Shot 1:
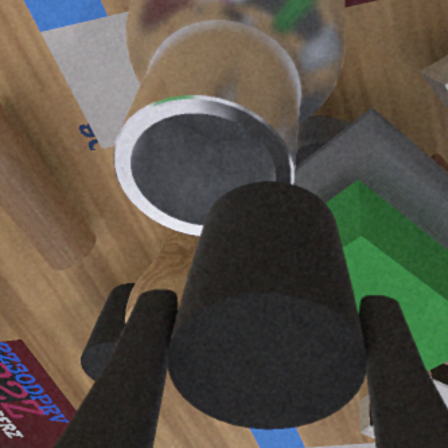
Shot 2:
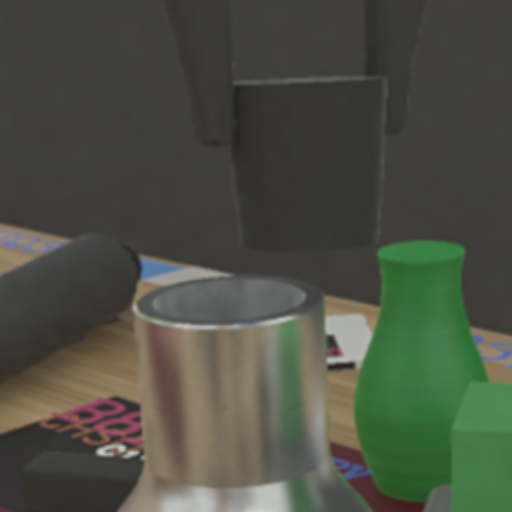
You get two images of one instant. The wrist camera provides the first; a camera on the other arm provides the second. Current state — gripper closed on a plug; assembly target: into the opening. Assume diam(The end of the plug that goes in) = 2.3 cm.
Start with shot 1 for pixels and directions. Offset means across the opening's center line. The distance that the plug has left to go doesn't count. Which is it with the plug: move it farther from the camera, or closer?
Move it closer to the camera, 3 mm.
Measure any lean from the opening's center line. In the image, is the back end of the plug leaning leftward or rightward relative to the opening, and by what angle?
Rightward, 2.6°
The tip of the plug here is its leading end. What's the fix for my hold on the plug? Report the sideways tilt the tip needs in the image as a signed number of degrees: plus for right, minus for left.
2.6°
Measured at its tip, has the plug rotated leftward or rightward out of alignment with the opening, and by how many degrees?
Leftward, 2.6°
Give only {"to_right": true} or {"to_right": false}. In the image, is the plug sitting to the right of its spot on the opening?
{"to_right": true}
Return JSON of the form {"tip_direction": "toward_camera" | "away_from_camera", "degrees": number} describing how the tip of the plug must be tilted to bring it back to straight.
{"tip_direction": "toward_camera", "degrees": 5.8}
